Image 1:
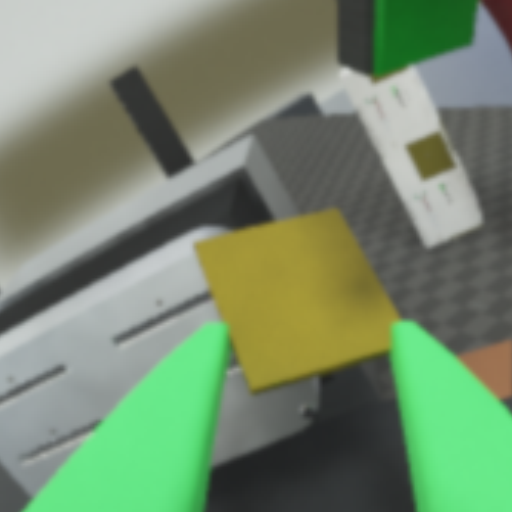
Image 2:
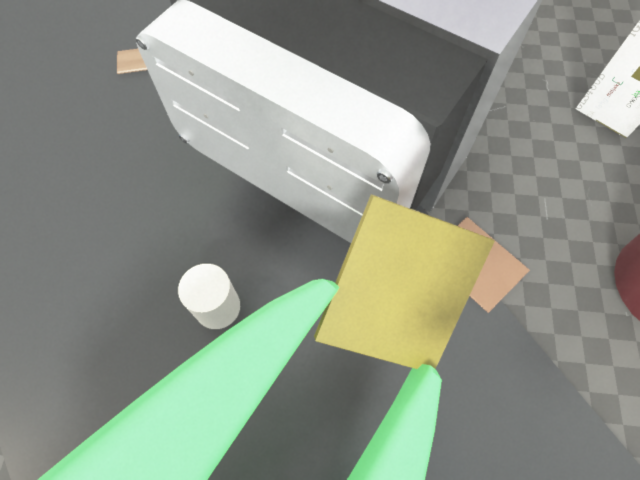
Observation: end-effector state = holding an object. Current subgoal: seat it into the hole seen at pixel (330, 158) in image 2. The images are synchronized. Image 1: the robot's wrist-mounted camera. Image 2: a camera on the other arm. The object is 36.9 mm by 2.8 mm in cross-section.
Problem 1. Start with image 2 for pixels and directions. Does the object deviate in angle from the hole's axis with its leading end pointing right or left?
Left

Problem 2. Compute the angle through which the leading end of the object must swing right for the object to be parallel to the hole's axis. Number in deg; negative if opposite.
14.3

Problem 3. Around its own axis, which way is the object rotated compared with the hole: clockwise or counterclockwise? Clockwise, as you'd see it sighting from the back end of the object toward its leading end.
Clockwise

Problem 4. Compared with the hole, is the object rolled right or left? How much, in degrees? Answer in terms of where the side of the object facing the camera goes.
Right, 27.7°

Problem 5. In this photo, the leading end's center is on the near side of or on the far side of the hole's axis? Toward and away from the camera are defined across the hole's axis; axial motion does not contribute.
Near side

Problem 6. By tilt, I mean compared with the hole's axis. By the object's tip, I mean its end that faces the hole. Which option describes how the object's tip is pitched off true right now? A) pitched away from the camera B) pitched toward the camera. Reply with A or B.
B
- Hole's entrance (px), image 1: (168, 315)
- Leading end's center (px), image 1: (266, 227)
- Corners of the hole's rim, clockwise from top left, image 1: (111, 338), (224, 282), (230, 291), (117, 347)
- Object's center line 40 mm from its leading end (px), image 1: (330, 360)
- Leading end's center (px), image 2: (434, 217)
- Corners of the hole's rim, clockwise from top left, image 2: (282, 128), (382, 184), (381, 189), (283, 134)
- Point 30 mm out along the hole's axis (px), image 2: (273, 229)
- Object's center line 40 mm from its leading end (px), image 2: (377, 349)
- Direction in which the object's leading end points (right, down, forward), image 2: [0.35, -0.92, -0.19]
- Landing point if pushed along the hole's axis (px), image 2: (447, 197)
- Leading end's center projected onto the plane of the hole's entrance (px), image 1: (268, 216)

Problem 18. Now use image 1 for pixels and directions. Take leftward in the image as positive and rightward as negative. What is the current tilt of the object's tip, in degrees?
28.9°
